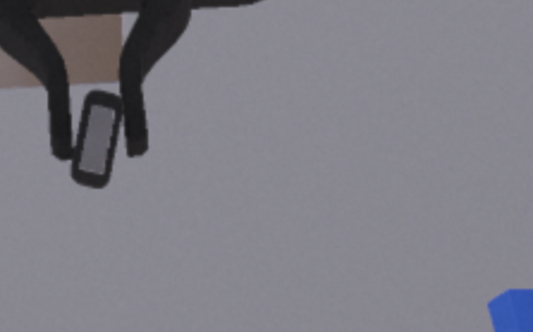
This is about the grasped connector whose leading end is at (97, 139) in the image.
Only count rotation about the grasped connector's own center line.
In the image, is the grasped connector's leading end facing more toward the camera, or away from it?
Toward
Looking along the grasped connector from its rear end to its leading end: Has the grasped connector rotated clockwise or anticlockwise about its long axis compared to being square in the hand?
Anticlockwise
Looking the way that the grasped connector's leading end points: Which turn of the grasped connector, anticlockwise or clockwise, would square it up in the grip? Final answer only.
Clockwise
